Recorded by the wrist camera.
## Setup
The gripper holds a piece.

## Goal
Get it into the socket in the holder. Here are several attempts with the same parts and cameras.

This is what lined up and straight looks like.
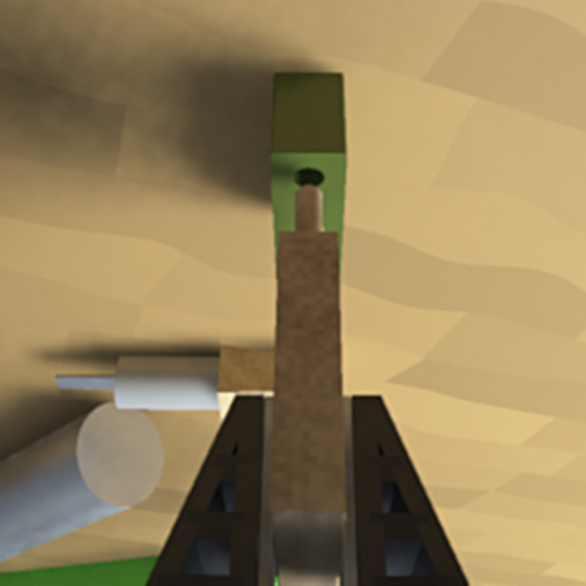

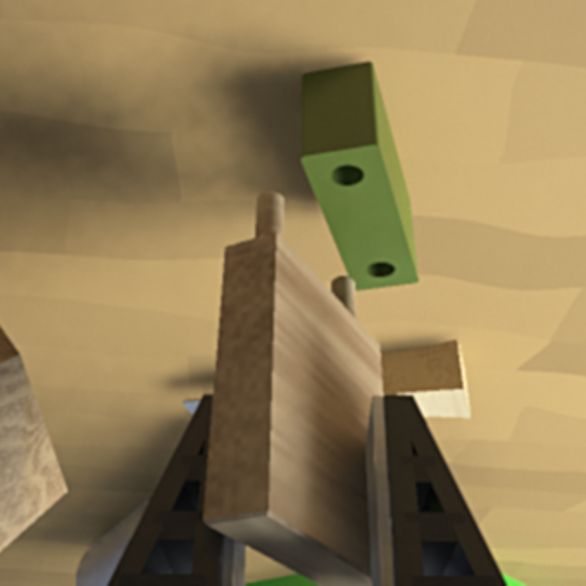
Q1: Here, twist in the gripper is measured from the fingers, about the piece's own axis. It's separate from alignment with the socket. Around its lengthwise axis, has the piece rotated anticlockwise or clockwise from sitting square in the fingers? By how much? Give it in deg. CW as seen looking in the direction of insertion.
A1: 26° anticlockwise
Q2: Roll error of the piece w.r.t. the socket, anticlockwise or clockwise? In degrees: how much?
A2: 12° anticlockwise
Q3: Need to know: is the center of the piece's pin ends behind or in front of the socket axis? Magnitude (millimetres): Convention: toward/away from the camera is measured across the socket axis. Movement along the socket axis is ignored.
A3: 3.7 mm behind
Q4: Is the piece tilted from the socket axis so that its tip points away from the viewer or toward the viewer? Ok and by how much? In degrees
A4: 0°
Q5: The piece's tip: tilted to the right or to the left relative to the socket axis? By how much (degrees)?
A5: 0°
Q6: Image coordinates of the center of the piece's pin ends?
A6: [308, 241]
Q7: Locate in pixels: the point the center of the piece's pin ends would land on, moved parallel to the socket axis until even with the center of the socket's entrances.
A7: [308, 240]

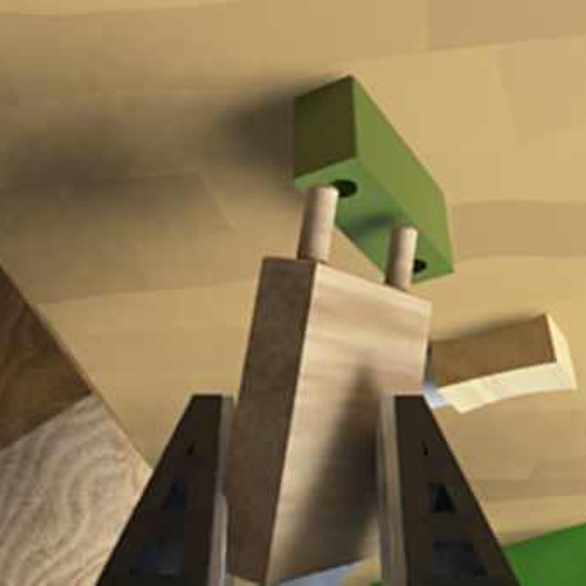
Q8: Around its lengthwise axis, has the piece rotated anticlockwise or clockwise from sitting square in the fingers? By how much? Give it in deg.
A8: 31° anticlockwise
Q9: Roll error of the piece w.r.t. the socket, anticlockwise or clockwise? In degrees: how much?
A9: 1° clockwise
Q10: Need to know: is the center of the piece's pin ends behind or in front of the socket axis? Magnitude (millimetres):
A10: 15.1 mm in front
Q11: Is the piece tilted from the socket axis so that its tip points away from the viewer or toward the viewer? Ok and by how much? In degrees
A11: 25° toward
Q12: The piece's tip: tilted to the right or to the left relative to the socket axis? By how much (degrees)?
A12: 12° right
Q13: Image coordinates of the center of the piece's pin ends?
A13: [367, 208]
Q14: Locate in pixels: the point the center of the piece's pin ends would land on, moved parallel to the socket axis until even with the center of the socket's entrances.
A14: [365, 176]

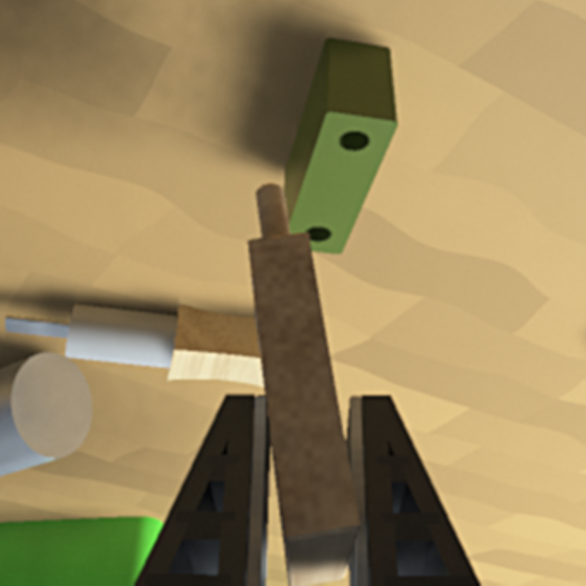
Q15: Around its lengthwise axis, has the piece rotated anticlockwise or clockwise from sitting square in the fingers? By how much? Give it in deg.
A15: 0°
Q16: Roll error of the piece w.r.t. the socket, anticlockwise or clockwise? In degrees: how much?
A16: 12° anticlockwise
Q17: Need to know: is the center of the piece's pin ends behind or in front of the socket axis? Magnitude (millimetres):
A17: 3.2 mm in front
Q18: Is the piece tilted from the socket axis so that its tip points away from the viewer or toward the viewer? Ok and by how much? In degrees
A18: 6° toward
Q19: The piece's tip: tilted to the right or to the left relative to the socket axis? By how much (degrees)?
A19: 9° left
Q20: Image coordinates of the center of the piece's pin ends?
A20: [271, 232]
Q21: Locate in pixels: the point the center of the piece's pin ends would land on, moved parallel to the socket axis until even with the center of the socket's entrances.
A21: [273, 178]

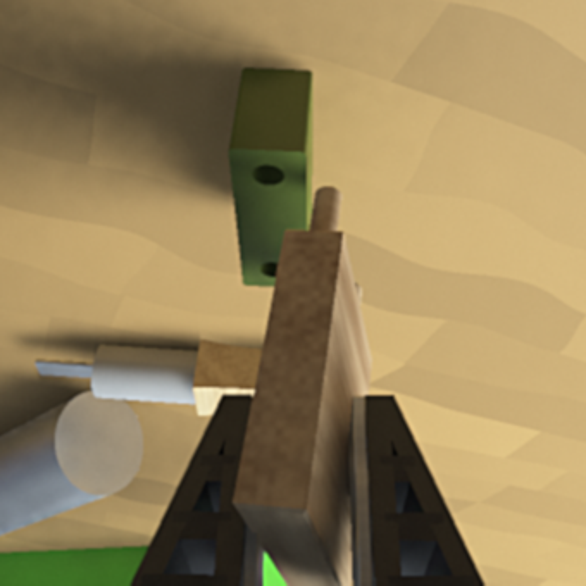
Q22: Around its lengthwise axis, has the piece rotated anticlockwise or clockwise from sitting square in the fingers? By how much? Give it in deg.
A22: 9° anticlockwise
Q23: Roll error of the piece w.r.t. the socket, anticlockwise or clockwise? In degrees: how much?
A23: 9° anticlockwise
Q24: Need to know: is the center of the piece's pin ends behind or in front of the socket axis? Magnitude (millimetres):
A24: 0.8 mm behind
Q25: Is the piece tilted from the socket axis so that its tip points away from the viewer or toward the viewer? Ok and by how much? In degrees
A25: 0°
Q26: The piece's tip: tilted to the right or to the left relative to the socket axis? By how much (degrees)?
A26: 4° right
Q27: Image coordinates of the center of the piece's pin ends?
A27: [340, 242]
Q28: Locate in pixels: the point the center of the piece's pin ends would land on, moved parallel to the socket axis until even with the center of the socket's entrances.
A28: [341, 234]

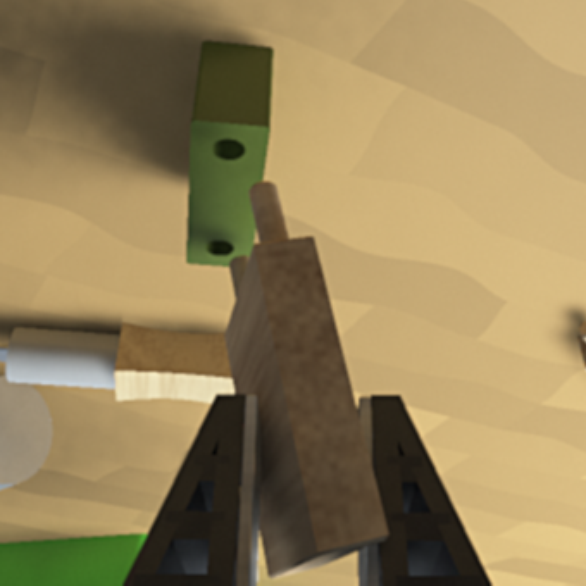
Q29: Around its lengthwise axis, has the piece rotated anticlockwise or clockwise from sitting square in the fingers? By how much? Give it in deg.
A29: 11° clockwise
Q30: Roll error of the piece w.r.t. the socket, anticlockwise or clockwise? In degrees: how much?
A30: 2° clockwise
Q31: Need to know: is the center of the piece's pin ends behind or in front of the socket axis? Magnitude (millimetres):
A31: 1.6 mm in front
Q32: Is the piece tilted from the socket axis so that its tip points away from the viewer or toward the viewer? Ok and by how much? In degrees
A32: 11° toward
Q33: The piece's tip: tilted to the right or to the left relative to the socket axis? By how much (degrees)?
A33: 14° left
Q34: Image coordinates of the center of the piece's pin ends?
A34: [250, 225]
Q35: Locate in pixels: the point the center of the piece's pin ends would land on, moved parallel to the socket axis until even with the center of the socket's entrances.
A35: [251, 198]
